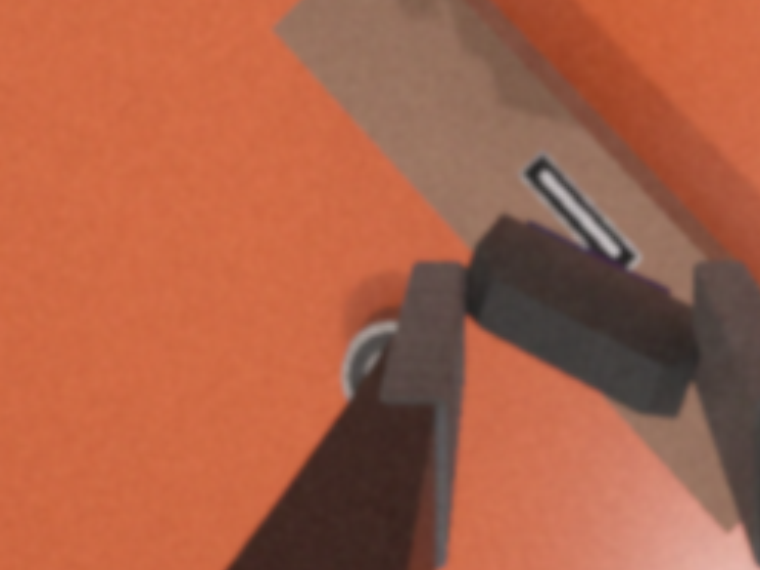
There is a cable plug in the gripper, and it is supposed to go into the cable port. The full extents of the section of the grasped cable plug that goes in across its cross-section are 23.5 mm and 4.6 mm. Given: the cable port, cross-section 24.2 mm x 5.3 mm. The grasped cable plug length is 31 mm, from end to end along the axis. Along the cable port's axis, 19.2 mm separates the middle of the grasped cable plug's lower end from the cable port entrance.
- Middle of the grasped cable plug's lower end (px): (592, 267)
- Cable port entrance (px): (579, 215)
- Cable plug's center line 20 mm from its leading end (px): (577, 313)
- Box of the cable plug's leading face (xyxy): [517, 218, 670, 318]
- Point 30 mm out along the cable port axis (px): (578, 288)
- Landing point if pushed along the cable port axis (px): (591, 222)
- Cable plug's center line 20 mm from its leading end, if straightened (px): (594, 329)

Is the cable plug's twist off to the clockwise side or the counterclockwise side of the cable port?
counterclockwise

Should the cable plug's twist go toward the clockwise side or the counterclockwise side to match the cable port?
clockwise

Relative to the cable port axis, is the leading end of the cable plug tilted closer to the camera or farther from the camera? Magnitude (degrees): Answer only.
5° farther

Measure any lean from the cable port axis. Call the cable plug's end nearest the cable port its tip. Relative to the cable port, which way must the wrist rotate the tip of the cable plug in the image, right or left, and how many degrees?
Left, 6 degrees

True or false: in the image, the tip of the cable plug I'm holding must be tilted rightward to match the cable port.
False

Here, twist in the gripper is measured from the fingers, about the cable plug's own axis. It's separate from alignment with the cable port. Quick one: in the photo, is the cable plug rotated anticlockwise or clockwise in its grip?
It's rotated clockwise in its grip.

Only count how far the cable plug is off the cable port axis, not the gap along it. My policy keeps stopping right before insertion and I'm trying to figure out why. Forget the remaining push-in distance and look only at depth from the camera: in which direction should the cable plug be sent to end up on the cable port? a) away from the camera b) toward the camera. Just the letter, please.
b

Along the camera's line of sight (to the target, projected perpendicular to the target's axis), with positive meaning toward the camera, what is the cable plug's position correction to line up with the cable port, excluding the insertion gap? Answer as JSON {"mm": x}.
{"mm": 1.2}
